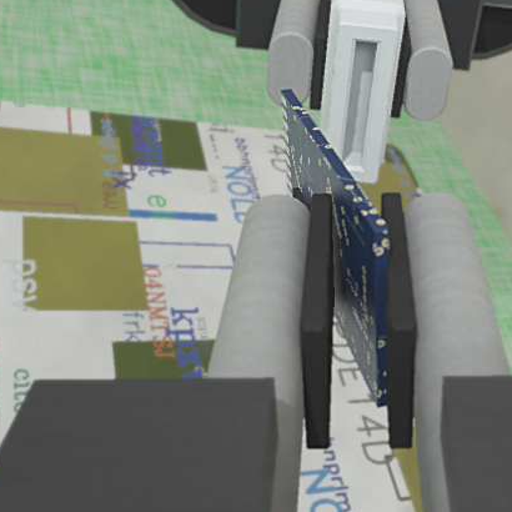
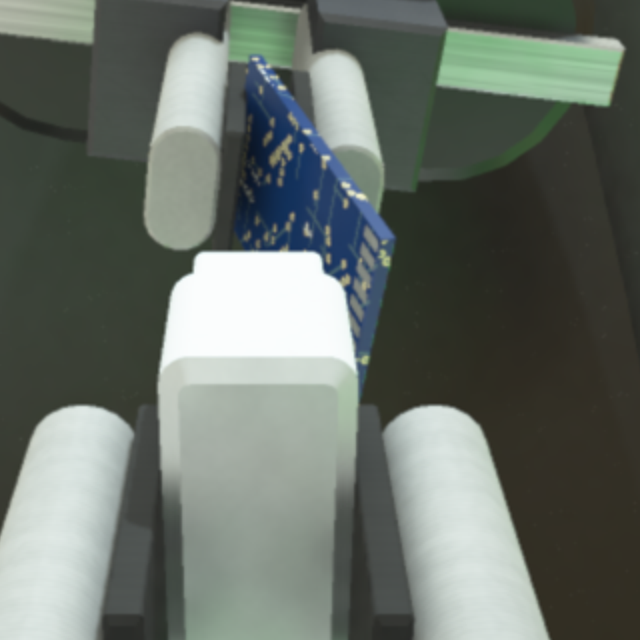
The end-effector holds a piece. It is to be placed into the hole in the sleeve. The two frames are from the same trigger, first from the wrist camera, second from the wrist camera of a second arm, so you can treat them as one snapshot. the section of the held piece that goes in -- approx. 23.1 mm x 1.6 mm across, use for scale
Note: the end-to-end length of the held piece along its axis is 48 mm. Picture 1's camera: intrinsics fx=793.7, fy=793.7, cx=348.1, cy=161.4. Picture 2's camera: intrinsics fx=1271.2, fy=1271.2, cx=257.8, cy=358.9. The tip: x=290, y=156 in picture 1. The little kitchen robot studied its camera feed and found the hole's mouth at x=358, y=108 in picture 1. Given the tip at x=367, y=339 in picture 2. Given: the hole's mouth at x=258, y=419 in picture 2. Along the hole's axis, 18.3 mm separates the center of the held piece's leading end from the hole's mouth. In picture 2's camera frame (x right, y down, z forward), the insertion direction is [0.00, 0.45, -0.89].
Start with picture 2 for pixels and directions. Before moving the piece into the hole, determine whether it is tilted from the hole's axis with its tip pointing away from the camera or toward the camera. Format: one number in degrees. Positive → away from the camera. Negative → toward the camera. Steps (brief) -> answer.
Tip at x=367, y=339
30 mm back along its center line: x=282, y=202
If it were straight, that would be at x=348, y=233
The difference has a component of 41.3 px toward the camera
At about 7.75 px/mm, that's 41.3 / 7.75 = 5.3 mm
Its back end leans asin(5.3 / 30) = 10° that way, so its tip points away from the camera
=> 10
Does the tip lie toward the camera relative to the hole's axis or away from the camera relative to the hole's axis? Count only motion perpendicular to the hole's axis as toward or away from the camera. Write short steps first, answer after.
Picture 2: tip at x=367, y=339, hole at x=258, y=419
Picture 1: tip at x=290, y=156, hole at x=358, y=108
Let g be the gap along the axis, d the offset away from picture 2's camera, and s the offset to the right in picture 2
s ≈ 10.9 mm
In picture 2 it looks 8.2 mm out along the axis: 0.49 g - 0.87 d + 0.09 s = 8.2
In picture 1 it looks 7.9 mm out along the axis: 0.45 g + 0.87 d - 0.19 s = 7.9
Solving: g = 18.3 mm, d = 2.0 mm
=> Away
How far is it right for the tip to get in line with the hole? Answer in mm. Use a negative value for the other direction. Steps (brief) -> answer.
Tip at x=367, y=339, hole at x=258, y=419
Gap along the axis ≈ 18.3 mm
Pushed straight in, it lands at x=382, y=427
Its miss has a component of 123.3 px right
Scale that way ≈ 11.26 px/mm
Offset = 123.3 / 11.26 = 11.0 mm
=> -11.0
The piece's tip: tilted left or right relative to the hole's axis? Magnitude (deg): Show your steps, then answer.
Tip at x=367, y=339
30 mm back along its center line: x=282, y=202
If it were straight, that would be at x=348, y=233
The difference has a component of 62.7 px left
At about 8.23 px/mm, that's 62.7 / 8.23 = 7.6 mm
Its back end leans asin(7.6 / 30) = 15° that way, so its tip points right
=> Right, 15°
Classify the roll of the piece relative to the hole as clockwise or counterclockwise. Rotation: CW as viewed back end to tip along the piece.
Counterclockwise
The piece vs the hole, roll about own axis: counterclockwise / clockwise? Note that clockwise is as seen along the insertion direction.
Counterclockwise
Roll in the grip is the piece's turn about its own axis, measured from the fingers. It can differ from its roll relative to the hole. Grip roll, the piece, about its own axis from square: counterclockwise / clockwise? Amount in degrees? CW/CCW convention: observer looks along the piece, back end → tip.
Counterclockwise, 1°
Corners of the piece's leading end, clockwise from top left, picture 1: x=280, y=89, x=290, y=88, x=298, y=219, x=289, y=220
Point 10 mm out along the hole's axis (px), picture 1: x=358, y=134
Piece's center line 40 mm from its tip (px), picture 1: x=361, y=284
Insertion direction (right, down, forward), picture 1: [0.01, -0.51, 0.86]
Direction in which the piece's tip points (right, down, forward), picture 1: [-0.27, -0.38, 0.88]
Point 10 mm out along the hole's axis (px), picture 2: x=258, y=368
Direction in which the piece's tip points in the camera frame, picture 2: [0.27, 0.56, -0.78]
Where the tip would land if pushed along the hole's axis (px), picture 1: x=297, y=106
